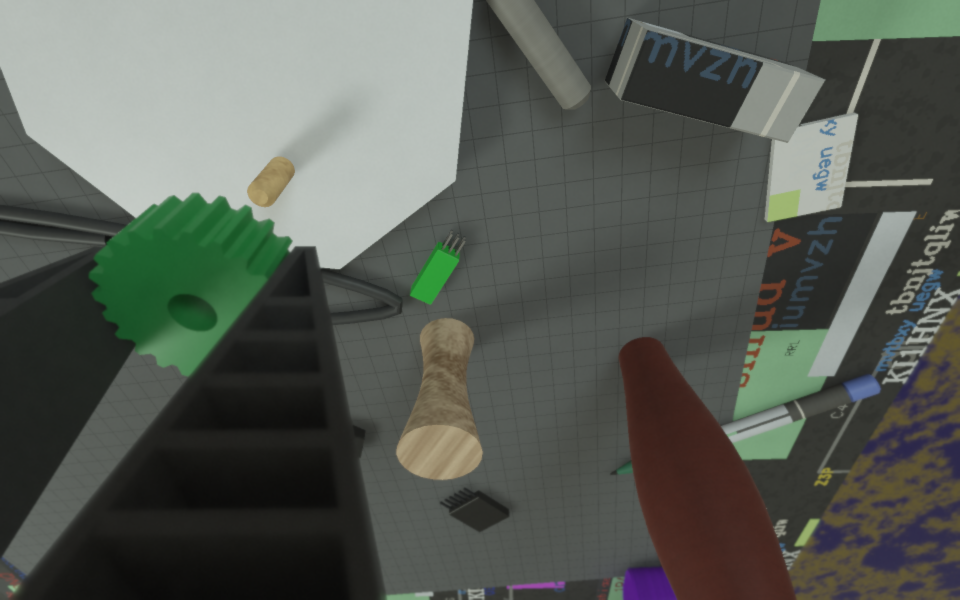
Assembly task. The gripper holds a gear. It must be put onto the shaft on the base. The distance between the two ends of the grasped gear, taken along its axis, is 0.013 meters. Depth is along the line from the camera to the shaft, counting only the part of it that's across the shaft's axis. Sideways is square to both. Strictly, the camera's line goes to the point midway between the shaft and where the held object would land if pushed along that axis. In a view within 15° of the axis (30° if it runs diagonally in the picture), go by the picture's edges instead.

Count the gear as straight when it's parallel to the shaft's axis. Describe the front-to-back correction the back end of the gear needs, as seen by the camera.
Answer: Leaning toward the camera

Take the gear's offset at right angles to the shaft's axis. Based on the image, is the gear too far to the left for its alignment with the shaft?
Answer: No

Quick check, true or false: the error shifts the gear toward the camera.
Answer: True
